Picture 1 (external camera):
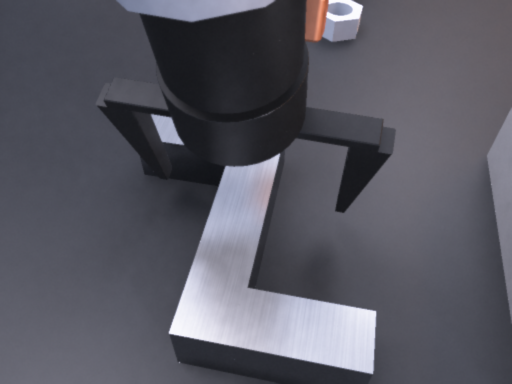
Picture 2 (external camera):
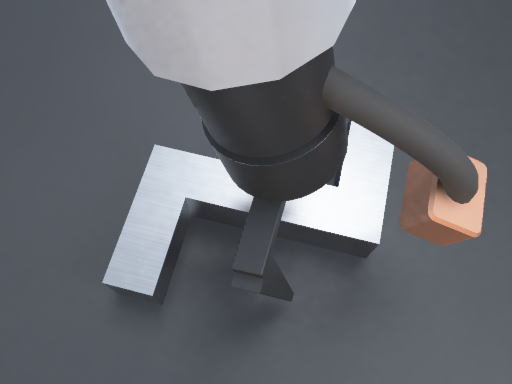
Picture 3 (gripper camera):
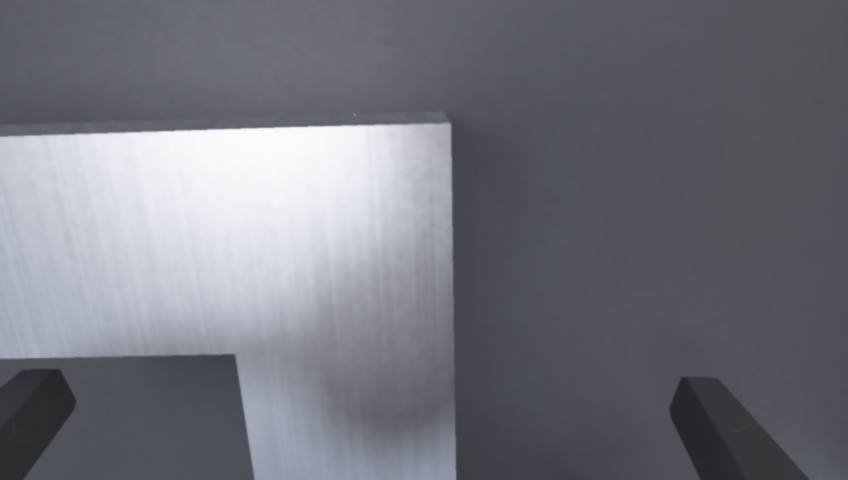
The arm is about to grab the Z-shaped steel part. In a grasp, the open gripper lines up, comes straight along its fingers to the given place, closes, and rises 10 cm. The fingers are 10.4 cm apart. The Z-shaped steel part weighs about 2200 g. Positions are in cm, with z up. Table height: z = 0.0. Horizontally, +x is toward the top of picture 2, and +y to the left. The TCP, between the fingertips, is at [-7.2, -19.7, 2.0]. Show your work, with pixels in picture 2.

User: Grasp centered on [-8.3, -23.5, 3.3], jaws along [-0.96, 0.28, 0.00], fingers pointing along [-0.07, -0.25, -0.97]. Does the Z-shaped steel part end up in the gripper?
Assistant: Open fingertips: [355, 307] and [387, 150]
Their height above the table: 3.3 cm
Way in: a finger hits the Z-shaped steel part at [382, 142].
Answer: No.
